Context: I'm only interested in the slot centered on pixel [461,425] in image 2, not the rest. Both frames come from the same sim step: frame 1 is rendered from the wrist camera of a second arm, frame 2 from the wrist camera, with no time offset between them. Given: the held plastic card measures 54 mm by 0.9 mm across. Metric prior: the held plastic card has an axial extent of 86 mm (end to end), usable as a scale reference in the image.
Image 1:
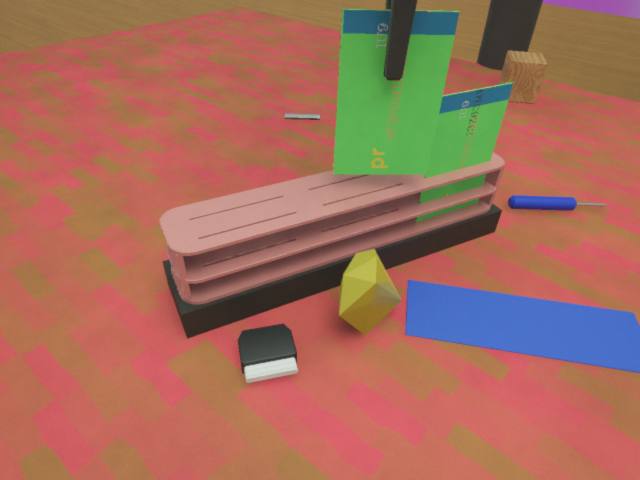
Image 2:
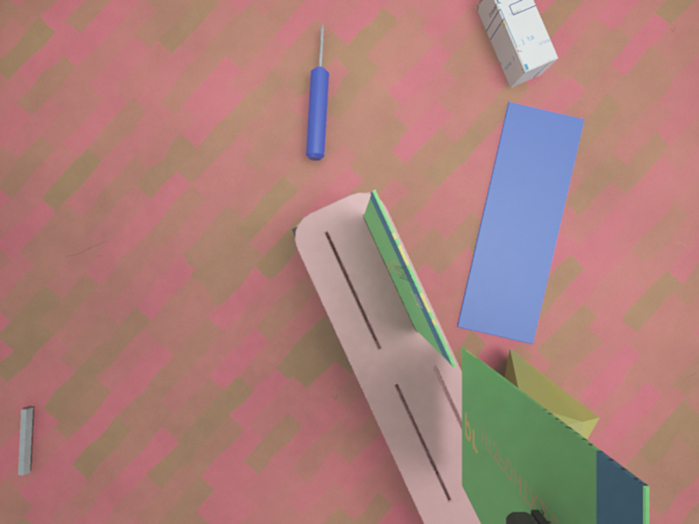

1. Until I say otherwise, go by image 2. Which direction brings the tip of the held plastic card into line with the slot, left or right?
right
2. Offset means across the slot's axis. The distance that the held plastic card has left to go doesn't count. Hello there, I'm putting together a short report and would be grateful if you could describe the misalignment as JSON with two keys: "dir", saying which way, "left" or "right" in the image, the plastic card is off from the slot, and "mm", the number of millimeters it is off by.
{"dir": "left", "mm": 3.1}
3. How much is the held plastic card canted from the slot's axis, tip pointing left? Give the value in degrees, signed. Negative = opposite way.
0
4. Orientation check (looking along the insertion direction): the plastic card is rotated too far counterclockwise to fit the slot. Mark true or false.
False
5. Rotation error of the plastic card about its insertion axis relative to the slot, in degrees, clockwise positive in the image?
+25
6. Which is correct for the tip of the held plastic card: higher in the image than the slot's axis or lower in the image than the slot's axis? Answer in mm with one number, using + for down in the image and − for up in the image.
-8.6
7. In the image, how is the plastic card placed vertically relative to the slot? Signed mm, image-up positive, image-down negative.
+8.6 mm
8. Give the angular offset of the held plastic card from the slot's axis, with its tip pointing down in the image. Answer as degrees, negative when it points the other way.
0
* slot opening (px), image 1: (364, 193)
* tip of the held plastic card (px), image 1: (380, 174)
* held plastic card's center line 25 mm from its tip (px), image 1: (385, 133)
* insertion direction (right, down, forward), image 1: [-0.02, 0.78, 0.62]
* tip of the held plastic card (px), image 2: (462, 416)
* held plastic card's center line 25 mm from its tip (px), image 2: (487, 450)
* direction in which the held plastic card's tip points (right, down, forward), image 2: [0.00, 0.00, 1.00]
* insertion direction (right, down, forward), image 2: [0.00, 0.00, 1.00]
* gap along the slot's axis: 11.2 mm
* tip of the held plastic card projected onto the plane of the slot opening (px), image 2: (454, 404)
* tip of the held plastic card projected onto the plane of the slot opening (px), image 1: (377, 190)
